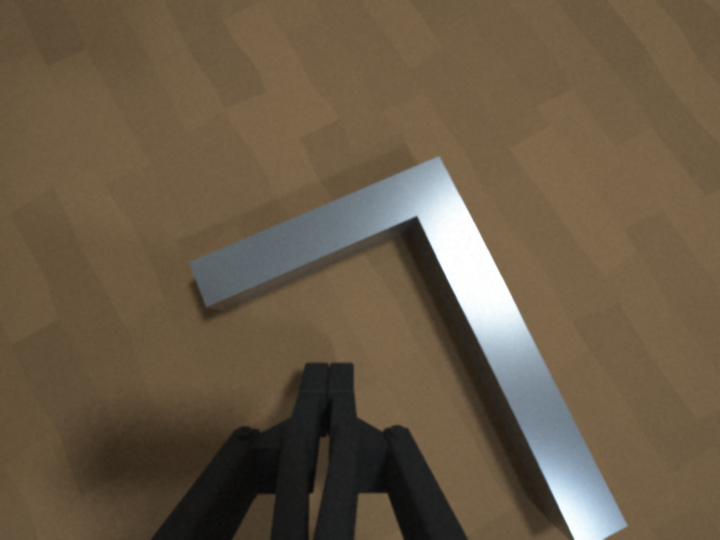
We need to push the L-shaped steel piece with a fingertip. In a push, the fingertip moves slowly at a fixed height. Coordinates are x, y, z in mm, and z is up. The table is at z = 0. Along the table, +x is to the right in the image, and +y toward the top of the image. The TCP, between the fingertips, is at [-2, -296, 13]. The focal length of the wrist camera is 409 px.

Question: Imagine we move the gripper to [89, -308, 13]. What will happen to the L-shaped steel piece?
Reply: It slides, and turns counterclockwise by about 15° (seen from above).

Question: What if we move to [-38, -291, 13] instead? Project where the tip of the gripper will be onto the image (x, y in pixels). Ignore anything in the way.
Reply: [237, 371]
